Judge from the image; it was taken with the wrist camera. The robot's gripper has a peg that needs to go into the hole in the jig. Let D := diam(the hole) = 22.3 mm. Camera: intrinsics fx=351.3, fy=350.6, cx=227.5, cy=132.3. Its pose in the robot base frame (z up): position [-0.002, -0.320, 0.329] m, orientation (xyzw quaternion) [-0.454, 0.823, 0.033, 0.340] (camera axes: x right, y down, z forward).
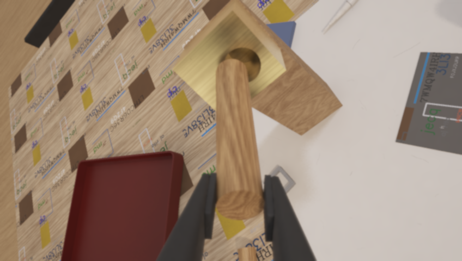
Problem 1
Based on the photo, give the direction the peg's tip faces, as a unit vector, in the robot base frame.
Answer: [0.91, -0.09, -0.40]
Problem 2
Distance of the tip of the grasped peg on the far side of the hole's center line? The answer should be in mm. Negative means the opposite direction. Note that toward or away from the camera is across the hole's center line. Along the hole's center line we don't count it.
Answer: 2.4
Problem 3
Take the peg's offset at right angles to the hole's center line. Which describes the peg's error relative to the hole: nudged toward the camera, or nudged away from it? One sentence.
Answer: It's nudged away from the camera.
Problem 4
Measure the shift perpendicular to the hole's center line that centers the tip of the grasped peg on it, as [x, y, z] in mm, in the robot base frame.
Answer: [-1.6, -5.8, -2.3]
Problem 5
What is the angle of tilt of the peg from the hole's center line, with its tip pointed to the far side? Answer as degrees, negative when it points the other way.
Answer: -11.9
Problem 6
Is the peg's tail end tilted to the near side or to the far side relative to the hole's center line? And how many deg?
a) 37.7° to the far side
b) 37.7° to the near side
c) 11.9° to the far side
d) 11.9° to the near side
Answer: c
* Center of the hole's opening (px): (242, 66)
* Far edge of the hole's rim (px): (240, 83)
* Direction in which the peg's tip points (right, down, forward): [-0.03, -0.65, 0.76]
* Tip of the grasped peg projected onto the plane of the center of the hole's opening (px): (232, 69)
